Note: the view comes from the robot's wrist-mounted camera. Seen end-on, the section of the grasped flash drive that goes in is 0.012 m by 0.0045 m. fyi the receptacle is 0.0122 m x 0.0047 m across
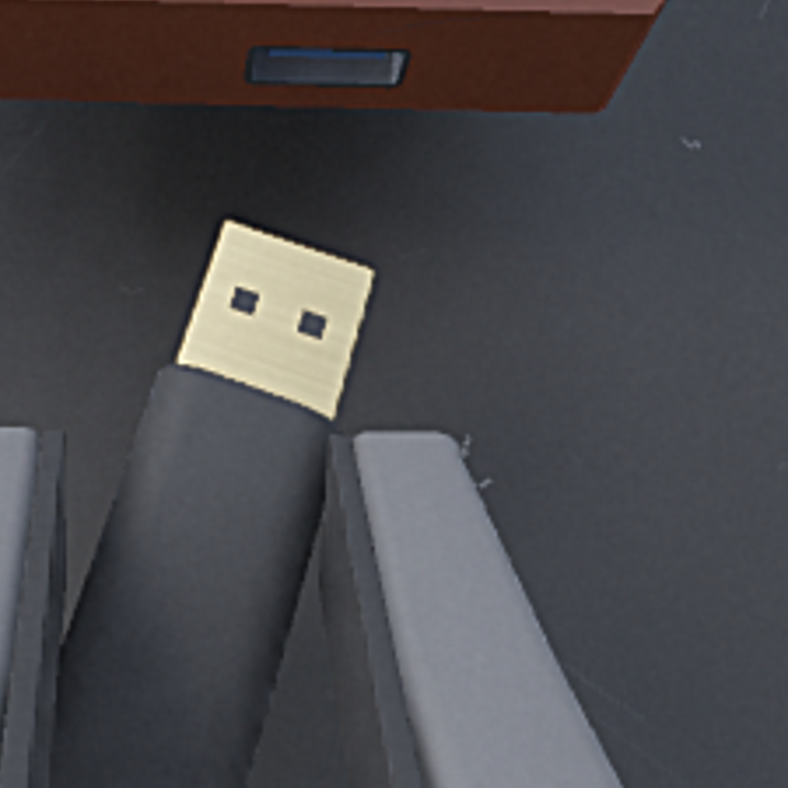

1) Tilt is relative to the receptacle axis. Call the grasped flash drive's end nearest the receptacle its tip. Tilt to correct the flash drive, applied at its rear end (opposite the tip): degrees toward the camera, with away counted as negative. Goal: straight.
5°
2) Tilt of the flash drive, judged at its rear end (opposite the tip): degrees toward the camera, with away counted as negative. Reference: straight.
-5°
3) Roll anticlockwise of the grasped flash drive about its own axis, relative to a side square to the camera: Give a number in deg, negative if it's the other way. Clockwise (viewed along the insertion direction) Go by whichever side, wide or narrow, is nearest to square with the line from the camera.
1
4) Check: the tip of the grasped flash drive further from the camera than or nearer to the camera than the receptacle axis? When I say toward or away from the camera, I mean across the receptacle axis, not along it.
further
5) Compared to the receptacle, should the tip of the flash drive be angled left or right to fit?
Left.
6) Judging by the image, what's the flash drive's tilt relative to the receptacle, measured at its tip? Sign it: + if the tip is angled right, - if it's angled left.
20°
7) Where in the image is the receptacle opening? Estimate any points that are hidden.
(326, 66)
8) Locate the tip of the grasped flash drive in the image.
(297, 252)
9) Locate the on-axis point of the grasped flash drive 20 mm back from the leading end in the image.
(216, 511)
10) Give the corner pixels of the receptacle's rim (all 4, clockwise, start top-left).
(255, 49), (405, 53), (394, 84), (250, 80)
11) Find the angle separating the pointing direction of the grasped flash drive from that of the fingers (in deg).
44
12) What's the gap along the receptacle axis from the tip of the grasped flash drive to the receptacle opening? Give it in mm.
14.9 mm
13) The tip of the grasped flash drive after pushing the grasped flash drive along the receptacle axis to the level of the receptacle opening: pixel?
(288, 90)
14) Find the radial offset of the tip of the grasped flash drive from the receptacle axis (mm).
4.6
